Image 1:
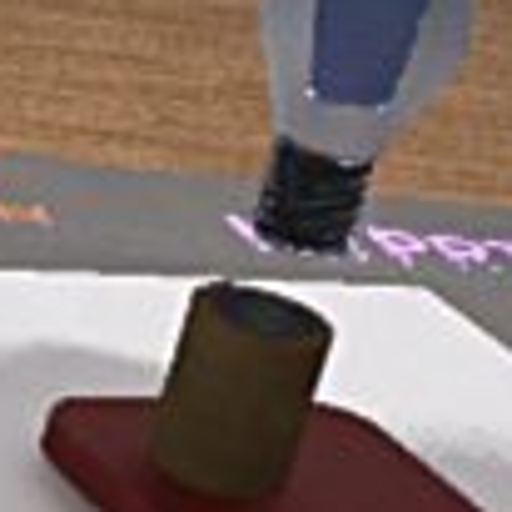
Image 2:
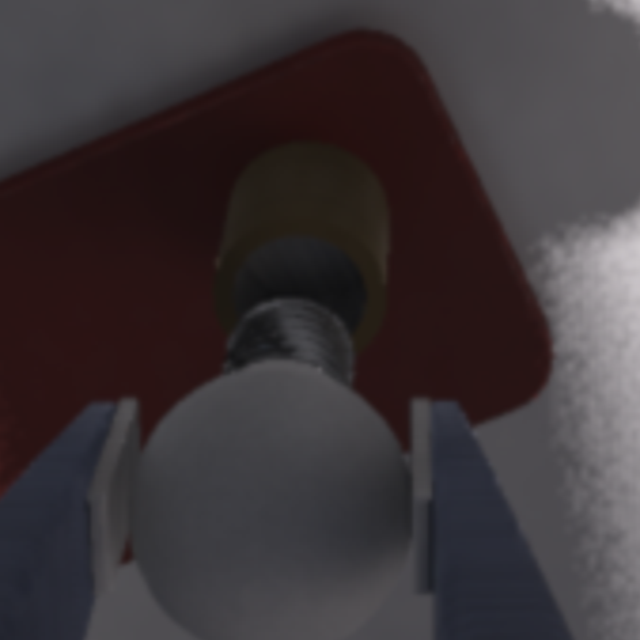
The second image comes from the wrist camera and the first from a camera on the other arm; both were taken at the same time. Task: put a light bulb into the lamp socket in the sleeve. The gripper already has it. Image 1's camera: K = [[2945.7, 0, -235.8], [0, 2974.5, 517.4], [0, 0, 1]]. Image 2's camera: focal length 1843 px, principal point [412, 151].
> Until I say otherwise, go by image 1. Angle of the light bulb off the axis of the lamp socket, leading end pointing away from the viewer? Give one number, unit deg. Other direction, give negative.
0
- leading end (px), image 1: [296, 239]
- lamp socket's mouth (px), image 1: [263, 313]
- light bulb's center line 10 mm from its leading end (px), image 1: [323, 155]
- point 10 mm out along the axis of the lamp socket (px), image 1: [289, 230]
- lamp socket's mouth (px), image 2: [299, 296]
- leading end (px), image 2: [290, 352]
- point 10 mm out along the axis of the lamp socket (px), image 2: [294, 346]
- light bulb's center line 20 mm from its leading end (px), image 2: [277, 470]
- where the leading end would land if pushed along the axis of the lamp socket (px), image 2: [295, 306]
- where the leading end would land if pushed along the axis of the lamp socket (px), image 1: [272, 316]
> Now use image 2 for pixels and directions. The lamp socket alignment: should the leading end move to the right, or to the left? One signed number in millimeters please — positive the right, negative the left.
+0.3
